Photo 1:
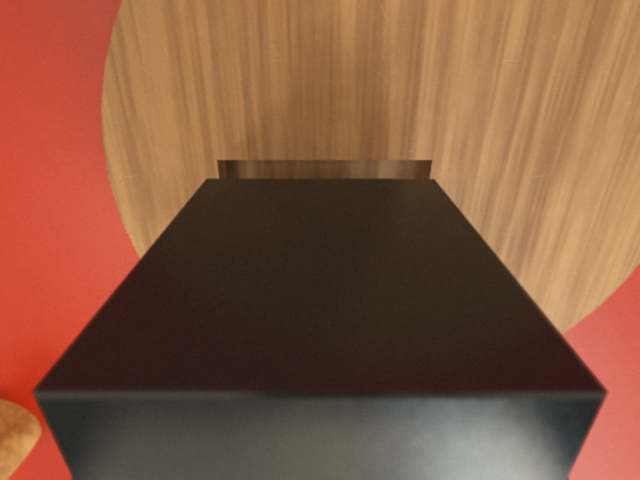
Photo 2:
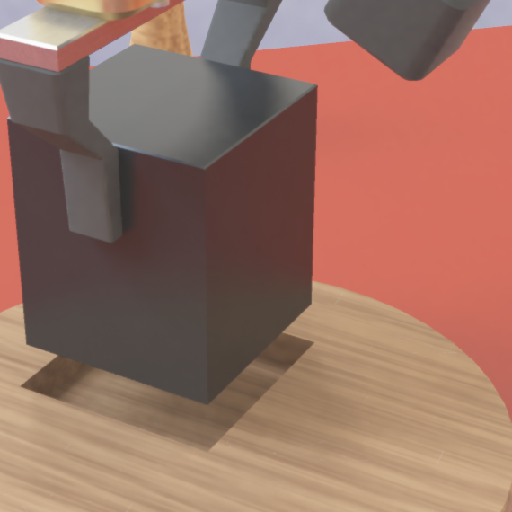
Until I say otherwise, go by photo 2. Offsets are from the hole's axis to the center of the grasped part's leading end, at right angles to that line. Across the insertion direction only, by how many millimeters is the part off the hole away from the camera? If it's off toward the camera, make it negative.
+1 mm
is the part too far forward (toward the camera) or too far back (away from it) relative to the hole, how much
too far back, 1 mm
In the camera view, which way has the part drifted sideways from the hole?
To the right
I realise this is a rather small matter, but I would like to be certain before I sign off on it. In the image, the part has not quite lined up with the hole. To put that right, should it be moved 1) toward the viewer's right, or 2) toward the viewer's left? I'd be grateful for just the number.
2
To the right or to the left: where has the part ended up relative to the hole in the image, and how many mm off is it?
To the right, 1 mm
